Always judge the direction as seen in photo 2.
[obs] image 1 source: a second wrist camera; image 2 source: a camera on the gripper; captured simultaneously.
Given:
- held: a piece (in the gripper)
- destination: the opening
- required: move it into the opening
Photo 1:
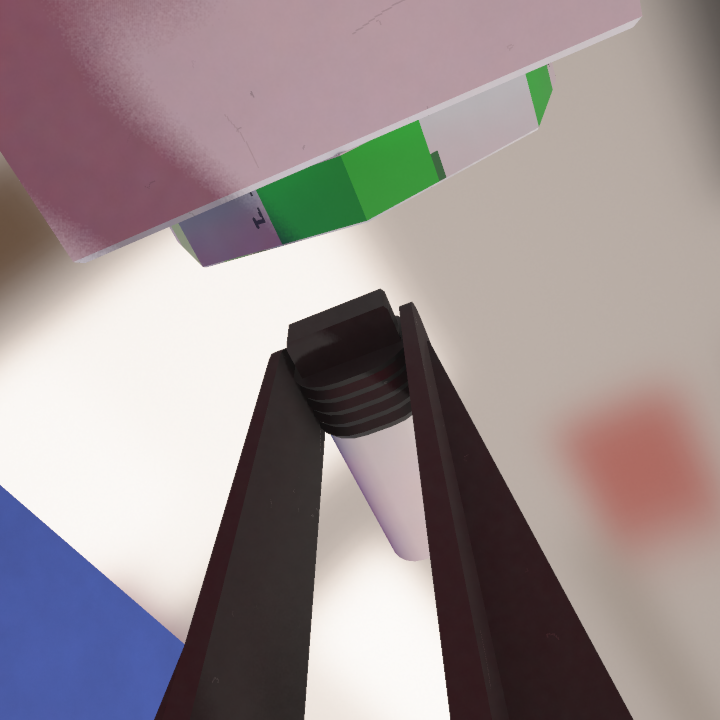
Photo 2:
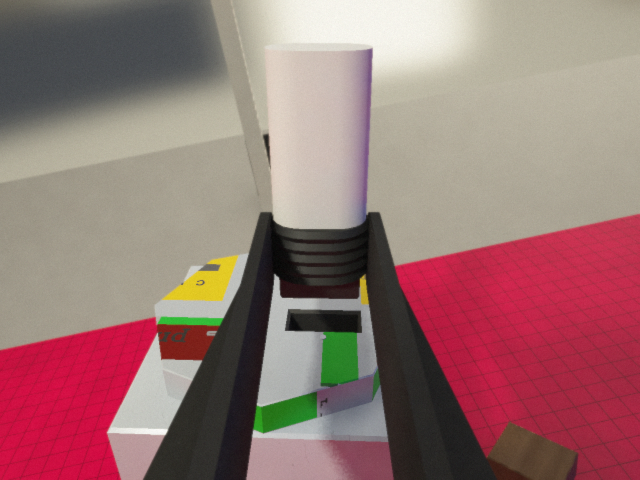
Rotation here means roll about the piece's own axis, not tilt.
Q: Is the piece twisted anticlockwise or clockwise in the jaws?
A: Clockwise
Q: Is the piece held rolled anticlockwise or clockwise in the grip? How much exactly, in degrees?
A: 2° clockwise
